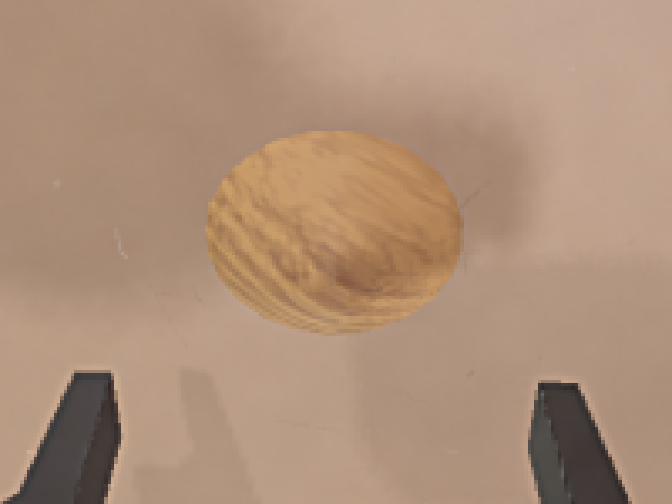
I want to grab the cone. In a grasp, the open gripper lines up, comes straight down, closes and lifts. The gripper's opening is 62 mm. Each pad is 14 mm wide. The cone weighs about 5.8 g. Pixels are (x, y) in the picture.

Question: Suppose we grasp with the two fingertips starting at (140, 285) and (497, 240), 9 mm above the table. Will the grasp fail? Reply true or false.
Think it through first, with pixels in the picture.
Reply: Way in: clear.
The fingers overlap it by 6 mm from their tips.
They meet a corner or a slope.
That's too steep for friction to hold.
Answer: true
